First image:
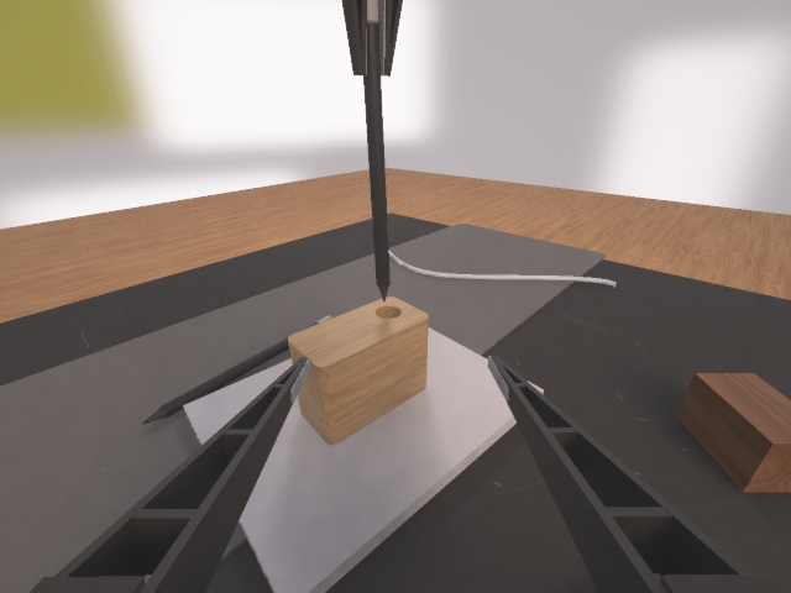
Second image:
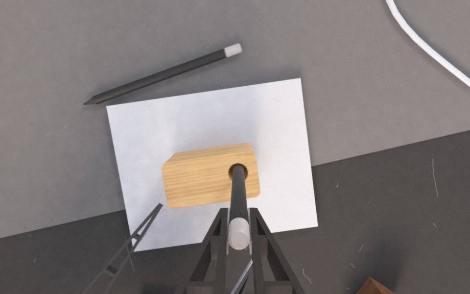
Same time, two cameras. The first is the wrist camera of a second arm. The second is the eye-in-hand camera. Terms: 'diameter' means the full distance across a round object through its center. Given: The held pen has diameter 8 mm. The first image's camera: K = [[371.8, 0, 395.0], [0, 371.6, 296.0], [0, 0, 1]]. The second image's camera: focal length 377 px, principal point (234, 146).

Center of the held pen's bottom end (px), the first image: (384, 301)
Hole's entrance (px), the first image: (388, 311)
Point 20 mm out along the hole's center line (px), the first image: (387, 280)
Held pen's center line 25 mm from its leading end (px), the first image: (382, 261)
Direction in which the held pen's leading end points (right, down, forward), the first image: [0.04, 0.90, 0.44]
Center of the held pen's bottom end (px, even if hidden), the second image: (238, 168)
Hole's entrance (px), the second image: (238, 172)
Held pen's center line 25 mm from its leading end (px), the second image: (238, 174)
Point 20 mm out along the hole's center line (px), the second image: (238, 178)
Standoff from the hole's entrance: 5 mm
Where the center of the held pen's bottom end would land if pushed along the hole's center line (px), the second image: (238, 167)
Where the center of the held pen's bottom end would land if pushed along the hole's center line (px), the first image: (384, 308)
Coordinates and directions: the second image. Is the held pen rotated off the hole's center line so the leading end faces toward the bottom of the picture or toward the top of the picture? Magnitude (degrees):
1 deg down
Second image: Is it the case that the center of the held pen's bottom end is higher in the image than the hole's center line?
Yes
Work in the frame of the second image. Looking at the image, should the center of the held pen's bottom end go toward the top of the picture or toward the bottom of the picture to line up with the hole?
Down
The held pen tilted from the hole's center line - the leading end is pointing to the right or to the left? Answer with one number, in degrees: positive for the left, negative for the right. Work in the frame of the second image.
-1
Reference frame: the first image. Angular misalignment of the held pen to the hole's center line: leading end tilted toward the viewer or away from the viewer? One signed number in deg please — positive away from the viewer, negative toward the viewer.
-1
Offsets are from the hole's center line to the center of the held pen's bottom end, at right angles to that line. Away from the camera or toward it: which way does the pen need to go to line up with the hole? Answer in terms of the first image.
toward
